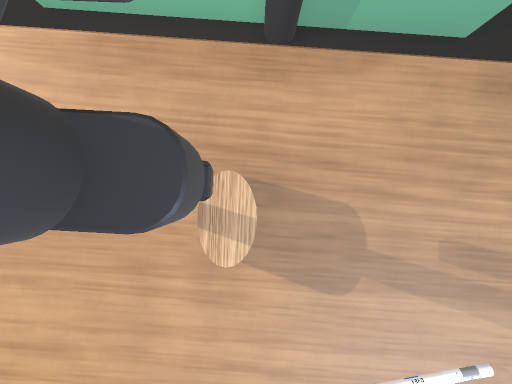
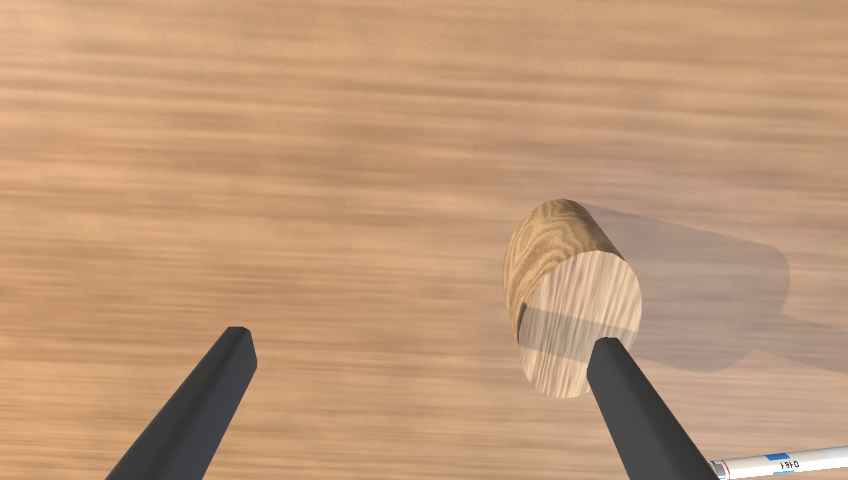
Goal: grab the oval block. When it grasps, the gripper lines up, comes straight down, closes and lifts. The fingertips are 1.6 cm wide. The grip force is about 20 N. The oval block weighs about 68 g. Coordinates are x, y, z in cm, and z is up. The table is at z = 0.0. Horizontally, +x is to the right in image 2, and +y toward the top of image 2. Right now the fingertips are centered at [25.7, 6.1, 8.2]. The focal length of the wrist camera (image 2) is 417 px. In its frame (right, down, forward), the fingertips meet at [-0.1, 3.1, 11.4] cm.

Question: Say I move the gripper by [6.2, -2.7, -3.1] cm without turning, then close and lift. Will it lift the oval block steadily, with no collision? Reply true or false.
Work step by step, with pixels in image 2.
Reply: Open fingertips: [468, 345] and [720, 352]
Their height above the table: 5.2 cm
Way in: clear.
Between the pads: nothing. They close 0.8 cm short of it.
Answer: false

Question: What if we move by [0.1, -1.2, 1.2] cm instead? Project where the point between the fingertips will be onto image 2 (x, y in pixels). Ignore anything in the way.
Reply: [423, 418]

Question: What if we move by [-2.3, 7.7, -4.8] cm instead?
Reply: [343, 27]

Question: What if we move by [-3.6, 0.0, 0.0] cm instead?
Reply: [291, 350]

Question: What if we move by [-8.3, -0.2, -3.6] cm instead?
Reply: [190, 278]
